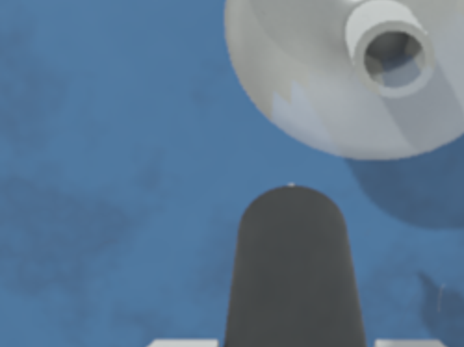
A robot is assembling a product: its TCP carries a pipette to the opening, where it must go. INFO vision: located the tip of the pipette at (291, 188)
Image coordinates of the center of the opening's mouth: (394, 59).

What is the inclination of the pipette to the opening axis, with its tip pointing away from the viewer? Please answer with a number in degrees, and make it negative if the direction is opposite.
3
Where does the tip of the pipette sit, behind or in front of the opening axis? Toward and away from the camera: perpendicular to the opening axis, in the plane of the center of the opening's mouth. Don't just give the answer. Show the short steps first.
Tip at (291, 188), opening at (394, 59)
Gap along the axis ≈ 0.2 mm
Pushed straight in, it lands at (291, 188)
Its miss has a component of 113.5 px away from the viewer
Scale that way ≈ 5.08 px/mm
Offset = 113.5 / 5.08 = 22.3 mm
Answer: Behind
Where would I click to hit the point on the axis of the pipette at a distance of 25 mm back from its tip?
(292, 246)
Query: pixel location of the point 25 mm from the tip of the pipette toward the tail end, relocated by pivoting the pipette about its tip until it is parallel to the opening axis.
(290, 254)
